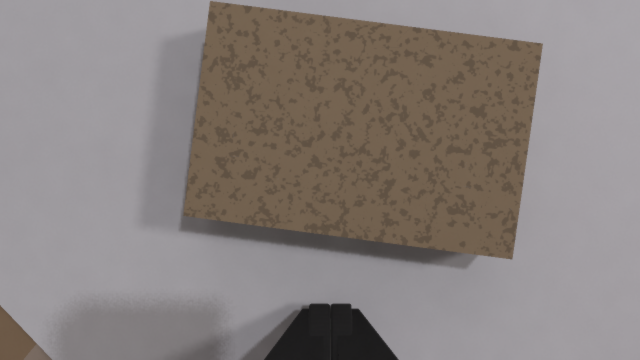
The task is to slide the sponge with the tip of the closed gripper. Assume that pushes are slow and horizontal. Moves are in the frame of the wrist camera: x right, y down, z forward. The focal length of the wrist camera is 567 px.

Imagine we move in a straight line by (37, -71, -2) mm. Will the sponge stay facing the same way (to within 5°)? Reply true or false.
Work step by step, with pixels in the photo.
The push goes from (330, 327) to (446, 106).
In the photo, it goes mostly up.
The center of mass is at (359, 133).
The push's line passes right of the center of mass.
Pushing up, right of the center of mass, turns it counterclockwise.
Answer: false
